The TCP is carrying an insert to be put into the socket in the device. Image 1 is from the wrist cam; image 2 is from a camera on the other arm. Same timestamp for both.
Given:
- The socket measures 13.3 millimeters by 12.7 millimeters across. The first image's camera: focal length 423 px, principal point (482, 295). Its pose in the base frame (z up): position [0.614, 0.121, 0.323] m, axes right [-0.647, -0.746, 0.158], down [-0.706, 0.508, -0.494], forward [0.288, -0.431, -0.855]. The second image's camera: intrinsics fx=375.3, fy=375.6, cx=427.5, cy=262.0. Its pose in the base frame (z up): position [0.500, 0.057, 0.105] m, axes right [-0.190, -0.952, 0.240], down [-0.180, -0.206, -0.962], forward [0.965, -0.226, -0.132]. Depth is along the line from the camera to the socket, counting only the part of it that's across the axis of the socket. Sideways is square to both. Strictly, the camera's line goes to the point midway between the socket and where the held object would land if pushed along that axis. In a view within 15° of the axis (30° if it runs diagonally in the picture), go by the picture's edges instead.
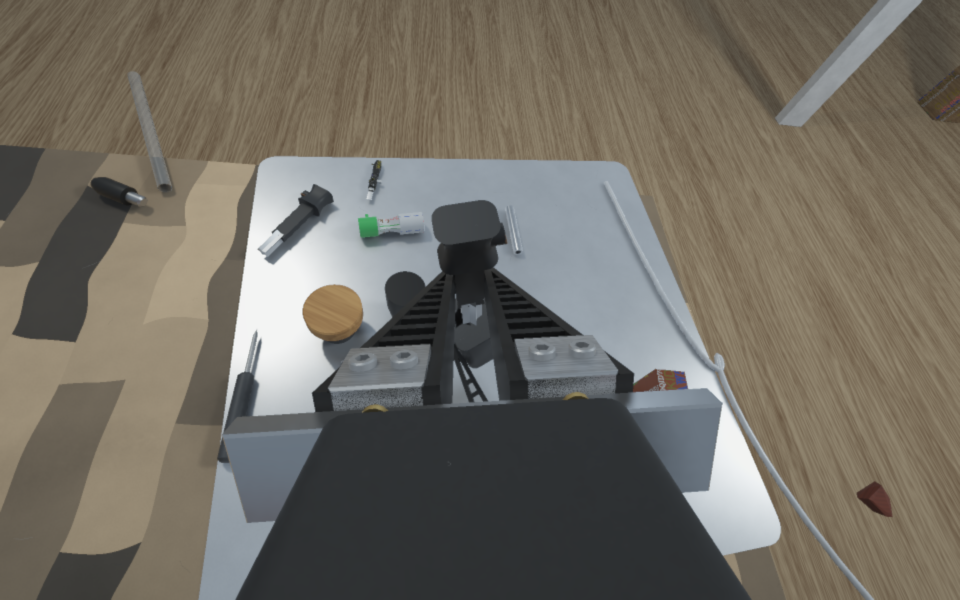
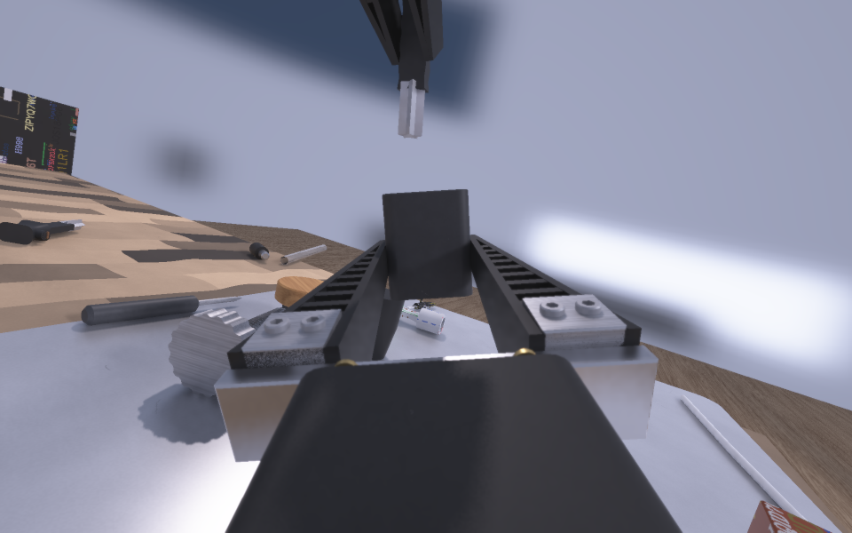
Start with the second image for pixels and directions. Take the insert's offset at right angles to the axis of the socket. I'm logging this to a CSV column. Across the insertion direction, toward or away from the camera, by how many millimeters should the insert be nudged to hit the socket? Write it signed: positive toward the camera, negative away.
-11.9

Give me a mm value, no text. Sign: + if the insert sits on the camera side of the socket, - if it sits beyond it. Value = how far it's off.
11.9

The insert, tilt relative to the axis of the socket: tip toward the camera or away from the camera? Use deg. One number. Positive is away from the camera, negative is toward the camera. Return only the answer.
-1

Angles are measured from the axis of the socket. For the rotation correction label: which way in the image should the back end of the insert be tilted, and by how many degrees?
Left, 8°

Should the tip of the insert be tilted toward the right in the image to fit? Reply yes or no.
yes

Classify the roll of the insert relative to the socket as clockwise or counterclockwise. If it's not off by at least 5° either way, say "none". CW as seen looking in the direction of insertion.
clockwise
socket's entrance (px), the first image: (460, 316)
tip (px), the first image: (471, 316)
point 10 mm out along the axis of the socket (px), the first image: (458, 311)
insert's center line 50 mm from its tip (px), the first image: (468, 267)
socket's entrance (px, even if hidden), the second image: (406, 194)
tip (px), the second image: (410, 136)
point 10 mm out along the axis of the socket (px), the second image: (405, 172)
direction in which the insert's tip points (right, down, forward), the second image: [-0.07, 0.99, 0.12]
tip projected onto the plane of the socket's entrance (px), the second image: (413, 192)
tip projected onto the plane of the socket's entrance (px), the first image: (476, 330)

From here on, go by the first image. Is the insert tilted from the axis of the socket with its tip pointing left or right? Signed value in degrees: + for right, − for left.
-7

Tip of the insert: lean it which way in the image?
Right

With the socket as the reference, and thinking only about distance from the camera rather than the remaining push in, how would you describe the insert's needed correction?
Further from the camera

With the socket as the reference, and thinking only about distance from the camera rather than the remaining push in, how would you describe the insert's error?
Closer to the camera than the target
